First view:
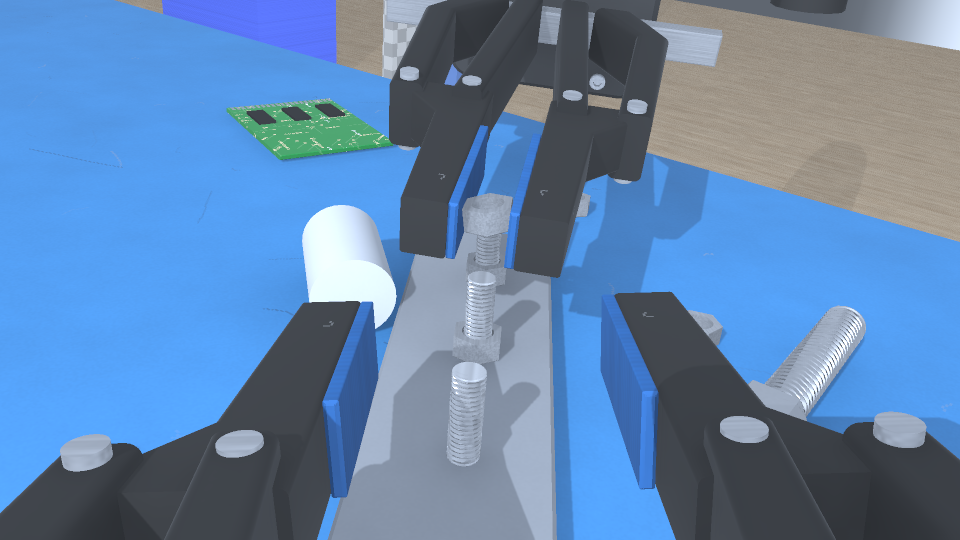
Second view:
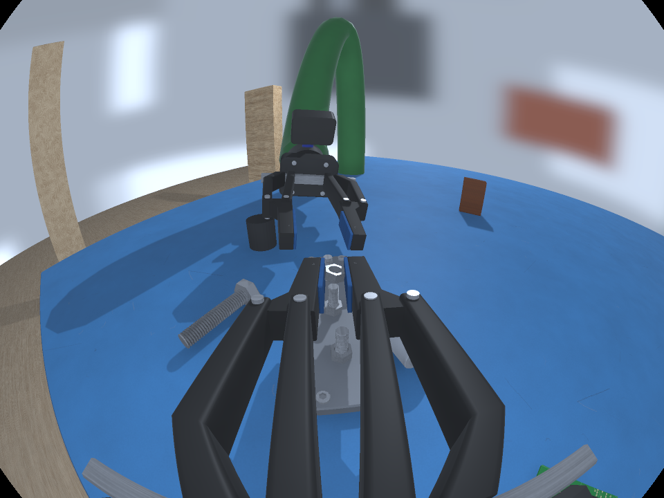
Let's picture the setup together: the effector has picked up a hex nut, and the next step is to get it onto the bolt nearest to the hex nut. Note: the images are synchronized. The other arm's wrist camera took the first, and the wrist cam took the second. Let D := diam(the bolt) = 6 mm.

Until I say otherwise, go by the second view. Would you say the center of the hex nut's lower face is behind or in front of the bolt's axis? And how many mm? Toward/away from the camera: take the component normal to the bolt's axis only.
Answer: in front, 5.2 mm

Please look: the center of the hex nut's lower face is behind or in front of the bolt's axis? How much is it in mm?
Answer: in front, 5.2 mm

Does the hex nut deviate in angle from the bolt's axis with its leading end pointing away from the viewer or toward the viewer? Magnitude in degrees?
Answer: 0 deg

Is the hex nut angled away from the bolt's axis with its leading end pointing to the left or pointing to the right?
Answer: left

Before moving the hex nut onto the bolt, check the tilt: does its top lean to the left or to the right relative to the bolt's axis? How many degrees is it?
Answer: right, 9 deg
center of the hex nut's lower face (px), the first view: (489, 226)
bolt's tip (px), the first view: (482, 277)
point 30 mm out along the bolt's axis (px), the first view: (493, 133)
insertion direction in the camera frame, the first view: [-0.07, 0.89, 0.45]
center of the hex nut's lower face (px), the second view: (333, 277)
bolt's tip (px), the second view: (333, 286)
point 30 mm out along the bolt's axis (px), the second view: (333, 235)
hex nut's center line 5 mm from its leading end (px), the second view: (335, 269)
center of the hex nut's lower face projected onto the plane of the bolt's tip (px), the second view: (333, 291)
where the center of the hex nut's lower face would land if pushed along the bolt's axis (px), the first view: (486, 266)

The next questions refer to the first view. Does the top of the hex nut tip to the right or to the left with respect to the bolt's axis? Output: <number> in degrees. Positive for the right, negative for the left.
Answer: -9

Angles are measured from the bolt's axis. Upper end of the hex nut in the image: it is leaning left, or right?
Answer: left
